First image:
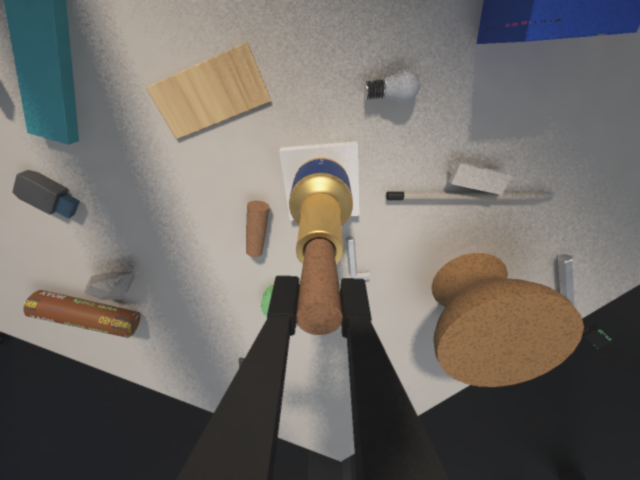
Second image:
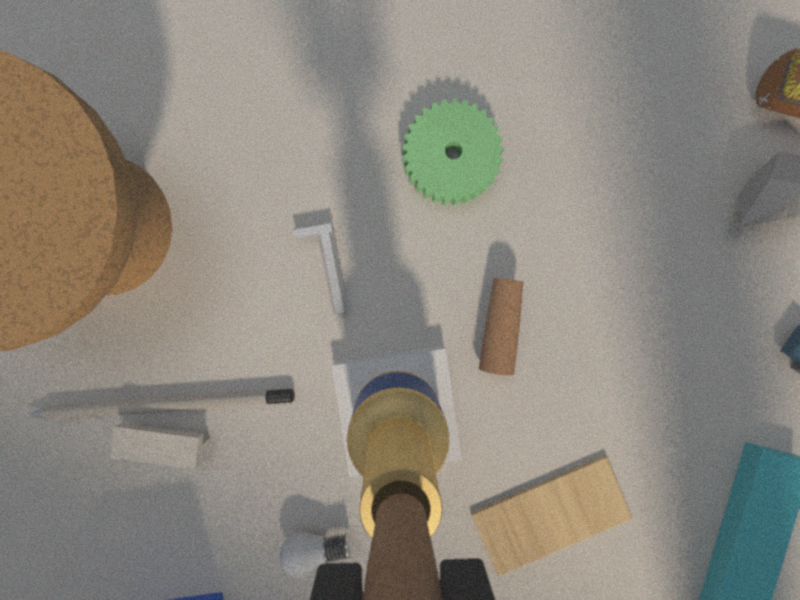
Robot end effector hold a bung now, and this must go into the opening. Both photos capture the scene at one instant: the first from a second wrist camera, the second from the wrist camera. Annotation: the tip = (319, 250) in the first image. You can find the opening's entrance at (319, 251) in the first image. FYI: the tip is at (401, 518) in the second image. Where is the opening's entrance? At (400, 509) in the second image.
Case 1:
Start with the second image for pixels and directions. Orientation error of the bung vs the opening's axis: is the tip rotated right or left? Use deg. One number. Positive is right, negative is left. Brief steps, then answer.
Tip at (401, 518)
30 mm back along its center line: (402, 589)
If it were straight, that would be at (403, 590)
The difference has a component of 1.8 px left
At about 4.49 px/mm, that's 1.8 / 4.49 = 0.4 mm
Its tail end leans asin(0.4 / 30) = 1° that way, so its tip points right
Answer: 1

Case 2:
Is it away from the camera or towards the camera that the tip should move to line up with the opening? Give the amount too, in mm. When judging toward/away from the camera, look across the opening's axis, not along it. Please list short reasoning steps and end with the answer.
The second image: tip at (401, 518), opening at (400, 509)
The first image: tip at (319, 250), opening at (319, 251)
Let g be the gap along the axis, d the offset away from the second image's camera, and s the offset to the right in the second image
s ≈ 0.0 mm
In the second image it looks 2.2 mm out along the axis: 0.47 g + 0.88 d = 2.2
In the first image it looks -0.5 mm out along the axis: 0.55 g - 0.83 d = -0.5
Solving: g = 1.6 mm, d = 1.7 mm
Answer: 1.7 mm towards
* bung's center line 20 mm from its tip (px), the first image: (319, 275)
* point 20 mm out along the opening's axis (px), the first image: (318, 276)
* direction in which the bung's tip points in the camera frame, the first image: [0.00, -0.53, 0.85]
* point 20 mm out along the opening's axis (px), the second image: (402, 551)
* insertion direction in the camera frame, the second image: [-0.02, -0.05, 1.00]
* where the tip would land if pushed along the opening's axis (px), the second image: (401, 515)
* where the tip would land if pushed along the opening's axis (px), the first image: (319, 249)

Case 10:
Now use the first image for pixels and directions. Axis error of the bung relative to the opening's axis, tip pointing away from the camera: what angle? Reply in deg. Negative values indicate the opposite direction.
-1

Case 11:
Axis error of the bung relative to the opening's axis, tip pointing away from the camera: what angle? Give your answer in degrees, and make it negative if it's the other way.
-1
